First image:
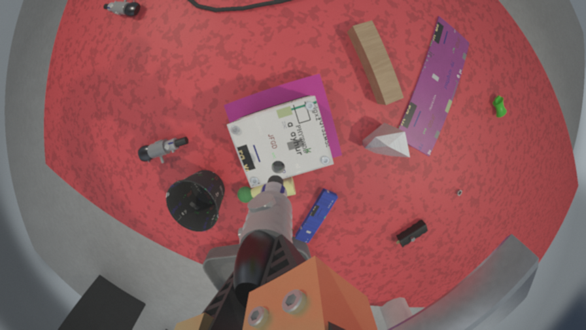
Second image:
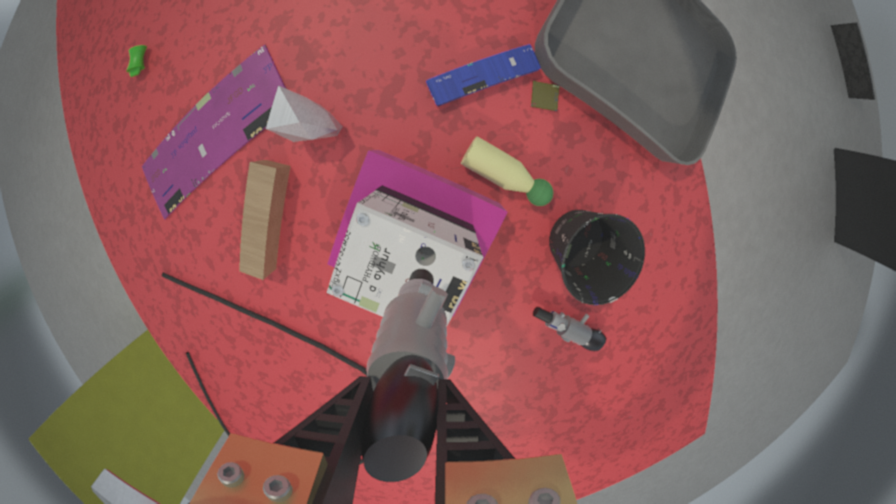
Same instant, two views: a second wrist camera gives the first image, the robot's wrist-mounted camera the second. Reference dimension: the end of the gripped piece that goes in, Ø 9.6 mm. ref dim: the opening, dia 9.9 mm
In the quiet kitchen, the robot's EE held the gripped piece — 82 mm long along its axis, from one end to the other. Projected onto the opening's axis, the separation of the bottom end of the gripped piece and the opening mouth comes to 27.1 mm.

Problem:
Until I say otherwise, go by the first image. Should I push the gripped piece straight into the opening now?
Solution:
Yes. It's lined up and straight, so slide it straight in.
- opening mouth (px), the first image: [278, 167]
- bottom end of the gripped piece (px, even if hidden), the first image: [275, 182]
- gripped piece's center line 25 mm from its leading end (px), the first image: [272, 202]
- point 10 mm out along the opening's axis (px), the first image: [277, 172]
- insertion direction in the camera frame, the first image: [0.00, -0.31, 0.95]
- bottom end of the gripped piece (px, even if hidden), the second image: [421, 279]
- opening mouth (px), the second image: [425, 256]
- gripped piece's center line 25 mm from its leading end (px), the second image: [416, 310]
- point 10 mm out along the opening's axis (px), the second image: [424, 263]
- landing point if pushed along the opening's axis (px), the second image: [425, 256]
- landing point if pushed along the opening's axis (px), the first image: [278, 167]
